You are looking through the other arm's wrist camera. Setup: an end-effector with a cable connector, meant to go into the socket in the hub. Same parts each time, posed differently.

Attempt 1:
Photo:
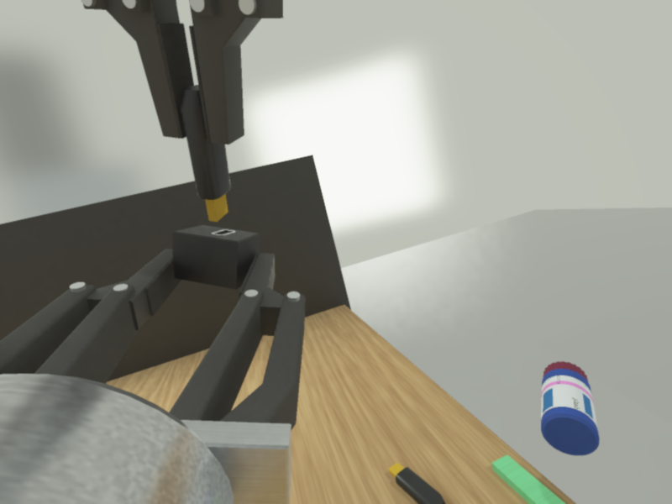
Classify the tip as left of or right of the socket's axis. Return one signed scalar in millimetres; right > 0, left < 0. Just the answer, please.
-2.3
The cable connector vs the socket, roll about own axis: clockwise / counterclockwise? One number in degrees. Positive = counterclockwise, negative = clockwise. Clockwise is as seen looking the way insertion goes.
0
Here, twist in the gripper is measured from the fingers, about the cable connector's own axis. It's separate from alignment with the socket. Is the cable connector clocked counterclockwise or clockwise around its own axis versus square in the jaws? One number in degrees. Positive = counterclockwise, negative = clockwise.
0
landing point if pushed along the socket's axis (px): (218, 233)
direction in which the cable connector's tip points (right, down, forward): [-0.04, 0.82, 0.57]

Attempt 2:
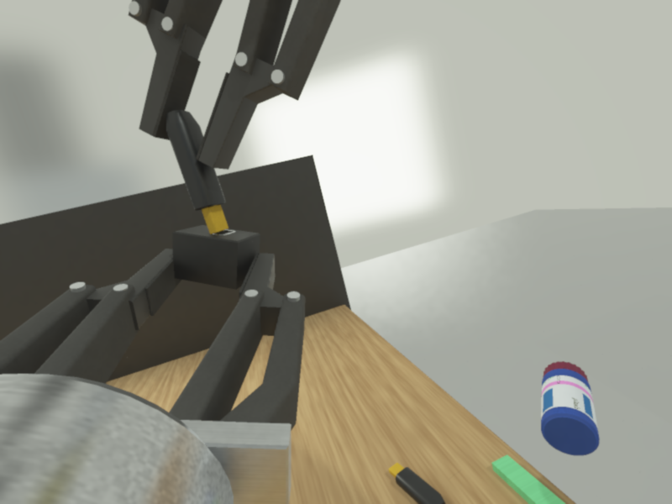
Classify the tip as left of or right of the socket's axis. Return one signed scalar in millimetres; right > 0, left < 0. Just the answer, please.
-1.8
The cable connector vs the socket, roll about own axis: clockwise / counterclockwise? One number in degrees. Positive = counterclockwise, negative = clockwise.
0
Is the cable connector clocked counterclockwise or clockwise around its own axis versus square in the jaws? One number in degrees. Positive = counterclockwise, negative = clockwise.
2
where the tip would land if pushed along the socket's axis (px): (219, 233)
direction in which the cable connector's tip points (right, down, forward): [0.28, 0.94, 0.18]

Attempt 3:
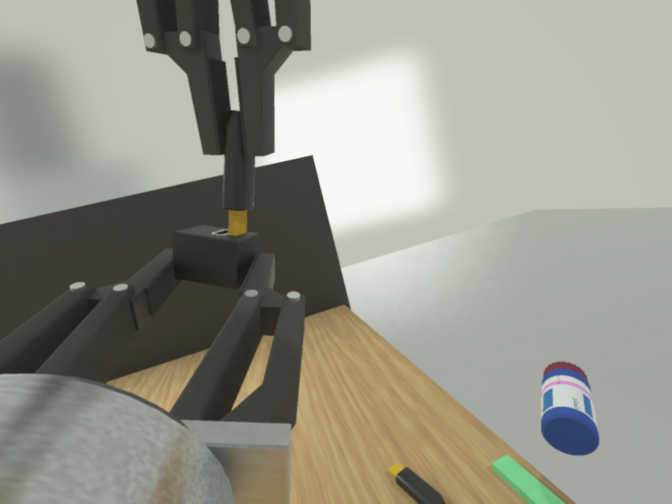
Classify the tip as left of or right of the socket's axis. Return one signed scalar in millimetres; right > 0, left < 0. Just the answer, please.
5.9
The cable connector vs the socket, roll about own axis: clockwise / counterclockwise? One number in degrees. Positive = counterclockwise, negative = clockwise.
0
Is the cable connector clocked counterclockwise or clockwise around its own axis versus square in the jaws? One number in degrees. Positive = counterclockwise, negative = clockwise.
0
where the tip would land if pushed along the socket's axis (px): (237, 234)
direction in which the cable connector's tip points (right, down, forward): [-0.09, 0.97, 0.23]

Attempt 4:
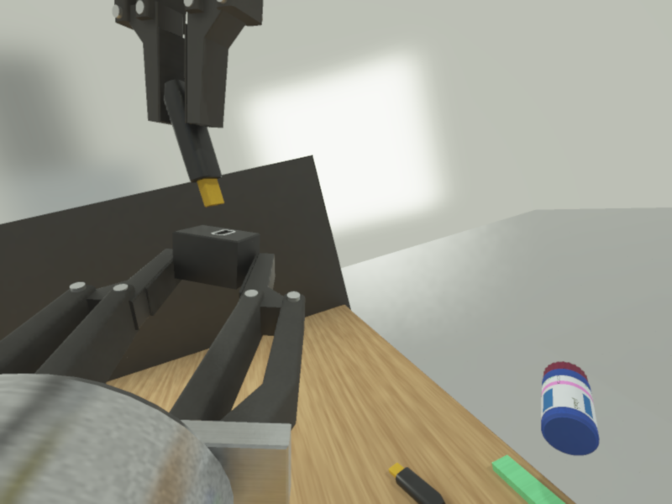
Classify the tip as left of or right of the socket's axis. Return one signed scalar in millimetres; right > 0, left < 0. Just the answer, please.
-4.0
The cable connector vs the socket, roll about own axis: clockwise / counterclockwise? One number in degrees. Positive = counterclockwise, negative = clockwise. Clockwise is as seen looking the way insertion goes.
-1
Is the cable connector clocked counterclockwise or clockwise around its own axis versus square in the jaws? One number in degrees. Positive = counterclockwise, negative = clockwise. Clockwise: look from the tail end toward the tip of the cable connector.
14
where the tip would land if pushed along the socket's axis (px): (214, 232)
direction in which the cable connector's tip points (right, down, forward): [0.26, 0.95, 0.15]

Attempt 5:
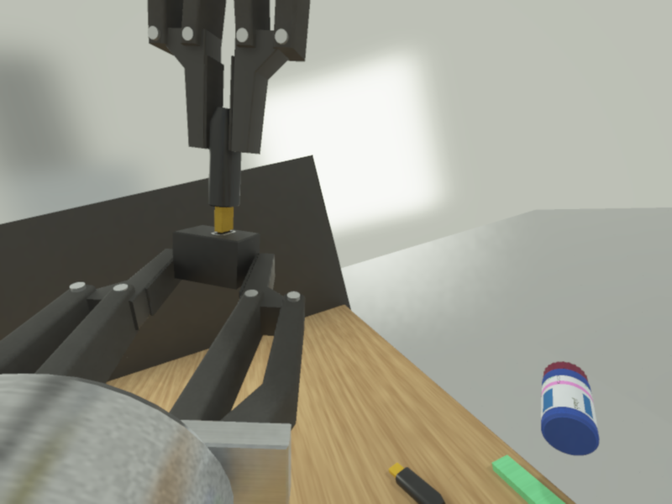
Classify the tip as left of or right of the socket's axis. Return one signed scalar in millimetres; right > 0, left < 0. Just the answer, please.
0.0
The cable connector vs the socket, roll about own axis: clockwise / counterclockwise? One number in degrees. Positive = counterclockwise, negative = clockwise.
0
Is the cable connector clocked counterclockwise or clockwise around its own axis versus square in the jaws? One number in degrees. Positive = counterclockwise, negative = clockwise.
0
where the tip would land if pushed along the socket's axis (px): (223, 232)
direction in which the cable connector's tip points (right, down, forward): [-0.10, 0.97, 0.24]

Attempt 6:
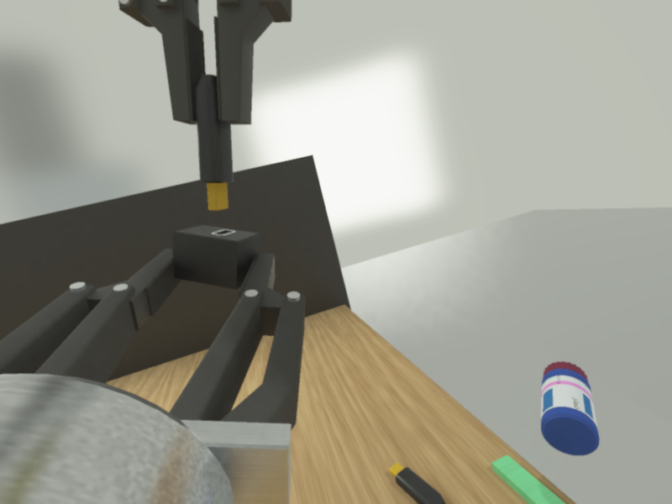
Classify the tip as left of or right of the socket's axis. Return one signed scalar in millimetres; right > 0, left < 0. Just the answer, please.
-2.4
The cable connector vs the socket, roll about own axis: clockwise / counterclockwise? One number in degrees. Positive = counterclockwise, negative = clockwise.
1
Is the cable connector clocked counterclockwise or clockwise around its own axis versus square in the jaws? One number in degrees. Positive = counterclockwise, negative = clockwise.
-4
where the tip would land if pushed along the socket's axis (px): (218, 235)
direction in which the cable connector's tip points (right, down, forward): [-0.02, 0.97, 0.23]
